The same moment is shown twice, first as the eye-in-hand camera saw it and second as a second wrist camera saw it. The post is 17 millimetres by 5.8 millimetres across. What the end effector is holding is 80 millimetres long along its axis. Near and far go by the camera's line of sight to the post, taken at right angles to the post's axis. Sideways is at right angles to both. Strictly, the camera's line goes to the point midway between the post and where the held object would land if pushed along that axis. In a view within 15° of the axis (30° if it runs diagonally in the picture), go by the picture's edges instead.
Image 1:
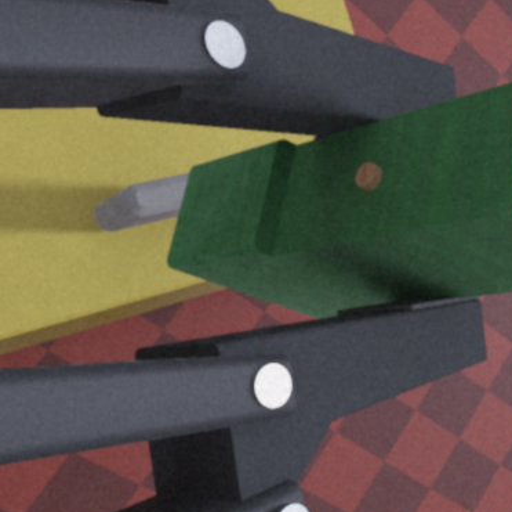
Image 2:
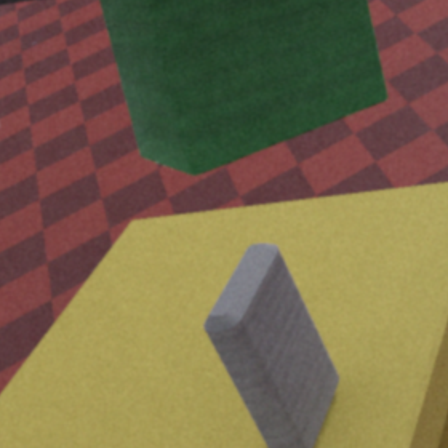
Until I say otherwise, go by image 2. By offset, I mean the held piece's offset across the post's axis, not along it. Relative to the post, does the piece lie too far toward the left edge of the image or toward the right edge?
It lies too far toward the right edge.
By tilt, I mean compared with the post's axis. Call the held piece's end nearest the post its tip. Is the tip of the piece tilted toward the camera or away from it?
toward
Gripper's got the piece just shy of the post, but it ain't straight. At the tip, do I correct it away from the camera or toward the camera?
Away
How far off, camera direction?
5.9 mm too close to the camera.
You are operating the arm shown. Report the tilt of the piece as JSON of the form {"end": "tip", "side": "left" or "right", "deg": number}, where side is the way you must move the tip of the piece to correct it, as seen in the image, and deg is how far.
{"end": "tip", "side": "right", "deg": 10.7}
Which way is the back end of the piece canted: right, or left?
It's canted right.
